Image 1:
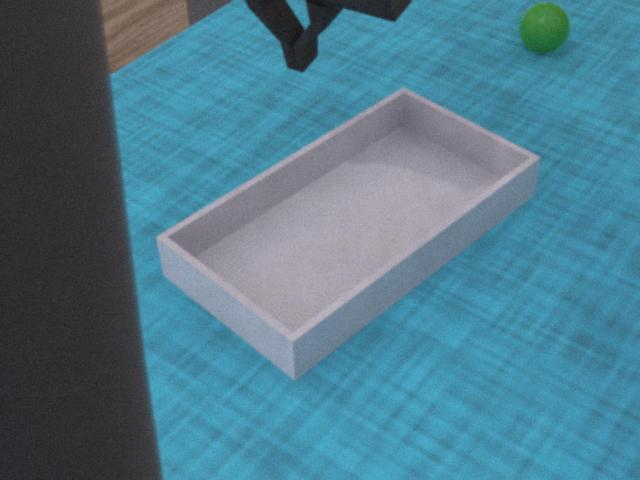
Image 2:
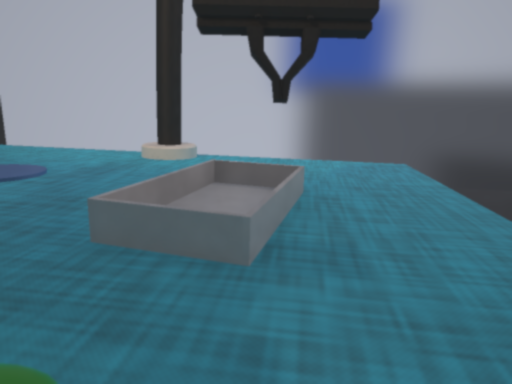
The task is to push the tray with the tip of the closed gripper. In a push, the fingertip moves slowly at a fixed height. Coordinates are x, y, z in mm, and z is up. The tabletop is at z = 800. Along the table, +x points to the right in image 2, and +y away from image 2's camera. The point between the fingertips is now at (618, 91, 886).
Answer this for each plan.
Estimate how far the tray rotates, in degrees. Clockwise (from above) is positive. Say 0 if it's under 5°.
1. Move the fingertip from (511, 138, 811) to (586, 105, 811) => 0
